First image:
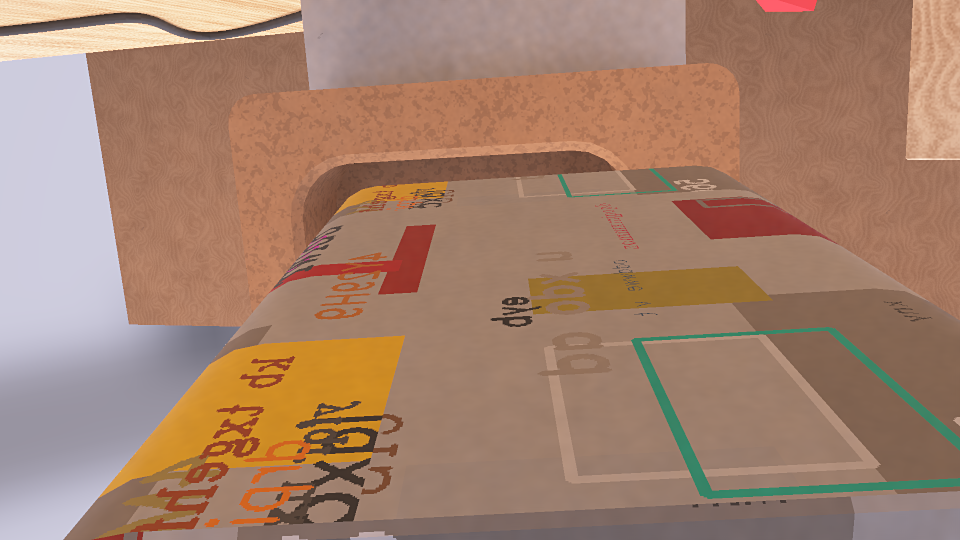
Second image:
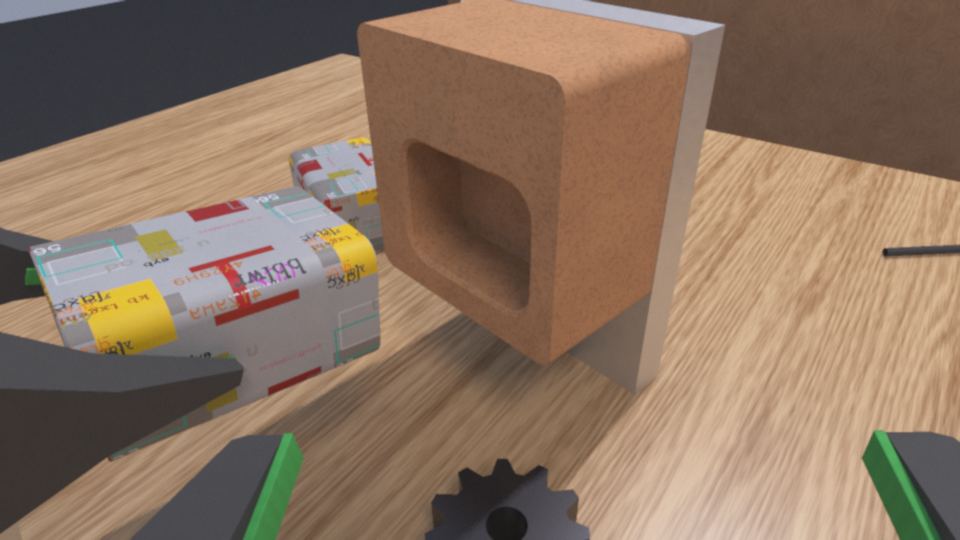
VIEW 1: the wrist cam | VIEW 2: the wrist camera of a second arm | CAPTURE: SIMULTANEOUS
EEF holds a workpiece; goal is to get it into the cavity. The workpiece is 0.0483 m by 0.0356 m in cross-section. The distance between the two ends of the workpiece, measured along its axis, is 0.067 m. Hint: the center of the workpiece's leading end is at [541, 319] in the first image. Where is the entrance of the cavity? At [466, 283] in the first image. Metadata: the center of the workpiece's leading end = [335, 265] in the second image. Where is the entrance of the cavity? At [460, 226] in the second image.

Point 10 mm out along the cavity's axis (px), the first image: [460, 298]
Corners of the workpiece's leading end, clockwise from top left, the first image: [331, 191], [742, 165], [733, 436], [364, 455]
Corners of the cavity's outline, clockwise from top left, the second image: [399, 136], [528, 194], [524, 322], [411, 251]
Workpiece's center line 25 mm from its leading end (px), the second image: [249, 293]
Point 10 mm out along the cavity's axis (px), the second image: [434, 239]
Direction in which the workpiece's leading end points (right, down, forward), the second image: [0.77, -0.29, 0.56]
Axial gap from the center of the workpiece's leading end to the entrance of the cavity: 36.4 mm
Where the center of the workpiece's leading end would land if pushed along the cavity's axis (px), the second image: [434, 221]
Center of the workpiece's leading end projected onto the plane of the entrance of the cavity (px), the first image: [542, 261]

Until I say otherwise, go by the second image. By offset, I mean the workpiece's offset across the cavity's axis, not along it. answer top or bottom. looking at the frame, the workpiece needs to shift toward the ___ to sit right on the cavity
bottom

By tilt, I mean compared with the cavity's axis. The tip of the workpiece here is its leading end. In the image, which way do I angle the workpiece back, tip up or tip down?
Tip up

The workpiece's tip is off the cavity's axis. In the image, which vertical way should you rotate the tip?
Up

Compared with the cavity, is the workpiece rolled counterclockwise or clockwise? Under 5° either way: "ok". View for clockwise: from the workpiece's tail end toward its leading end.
ok

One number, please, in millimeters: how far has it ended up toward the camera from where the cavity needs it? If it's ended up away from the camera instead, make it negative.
-12.4 mm

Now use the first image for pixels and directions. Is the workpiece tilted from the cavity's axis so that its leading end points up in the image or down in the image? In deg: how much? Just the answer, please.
5.1° up
